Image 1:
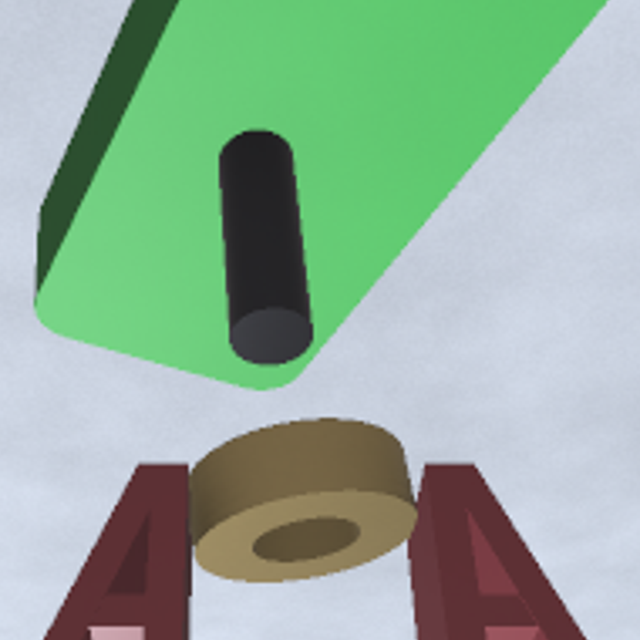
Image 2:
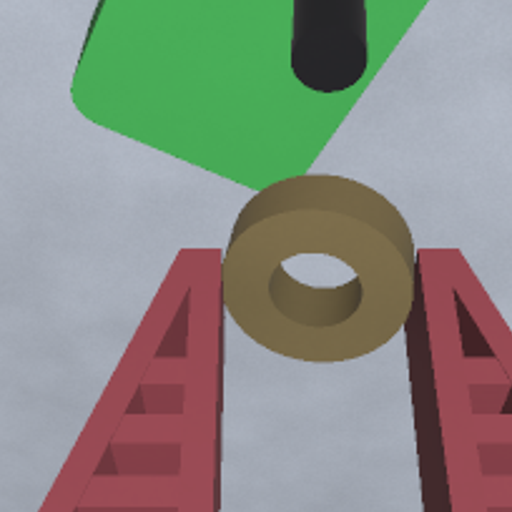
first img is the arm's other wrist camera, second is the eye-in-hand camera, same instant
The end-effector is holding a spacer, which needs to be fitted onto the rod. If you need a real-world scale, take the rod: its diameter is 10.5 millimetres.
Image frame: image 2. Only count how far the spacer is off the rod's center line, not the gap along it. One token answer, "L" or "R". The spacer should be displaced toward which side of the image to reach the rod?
R
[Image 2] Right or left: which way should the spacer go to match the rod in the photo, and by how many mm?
Right, 1 mm
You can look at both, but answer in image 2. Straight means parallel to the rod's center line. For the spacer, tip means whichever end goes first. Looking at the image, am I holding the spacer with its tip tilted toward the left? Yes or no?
No
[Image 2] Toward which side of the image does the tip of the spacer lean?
Right
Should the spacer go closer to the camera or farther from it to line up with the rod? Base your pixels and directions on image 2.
Closer
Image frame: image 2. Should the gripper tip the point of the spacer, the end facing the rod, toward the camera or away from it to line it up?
Toward the camera
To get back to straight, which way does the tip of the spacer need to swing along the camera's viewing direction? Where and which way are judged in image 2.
Toward the camera
